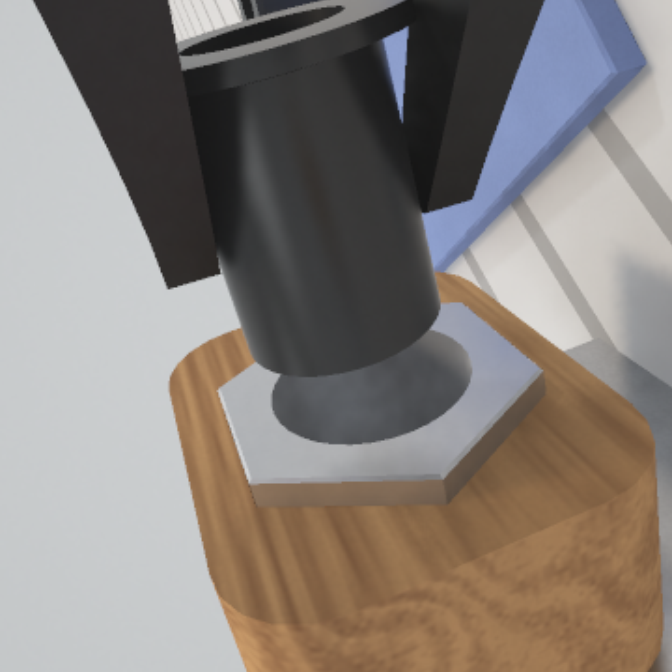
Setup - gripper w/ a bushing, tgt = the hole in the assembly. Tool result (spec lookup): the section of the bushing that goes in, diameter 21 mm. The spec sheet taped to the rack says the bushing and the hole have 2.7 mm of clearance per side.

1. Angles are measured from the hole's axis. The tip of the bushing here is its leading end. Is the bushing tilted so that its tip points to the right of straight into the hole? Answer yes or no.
yes
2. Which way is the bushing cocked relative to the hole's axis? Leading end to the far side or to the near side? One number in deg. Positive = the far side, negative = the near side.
0
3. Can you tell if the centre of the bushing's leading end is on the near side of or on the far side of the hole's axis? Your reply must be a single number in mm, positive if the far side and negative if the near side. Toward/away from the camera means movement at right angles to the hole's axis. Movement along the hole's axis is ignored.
-11.9
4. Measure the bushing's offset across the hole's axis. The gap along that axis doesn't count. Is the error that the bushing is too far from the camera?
No
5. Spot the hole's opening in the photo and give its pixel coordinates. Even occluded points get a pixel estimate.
x=369, y=378
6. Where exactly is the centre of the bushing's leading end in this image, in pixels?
x=343, y=319
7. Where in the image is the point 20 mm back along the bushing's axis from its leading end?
x=293, y=141
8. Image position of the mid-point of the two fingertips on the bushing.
x=315, y=222
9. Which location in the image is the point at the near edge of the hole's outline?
x=385, y=440
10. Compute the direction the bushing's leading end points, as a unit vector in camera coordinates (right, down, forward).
[0.25, 0.88, 0.40]
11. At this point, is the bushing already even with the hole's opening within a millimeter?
No
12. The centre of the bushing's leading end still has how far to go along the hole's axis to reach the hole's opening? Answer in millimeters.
15.7 mm
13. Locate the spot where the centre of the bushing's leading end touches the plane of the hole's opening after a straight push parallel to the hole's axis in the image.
x=371, y=436
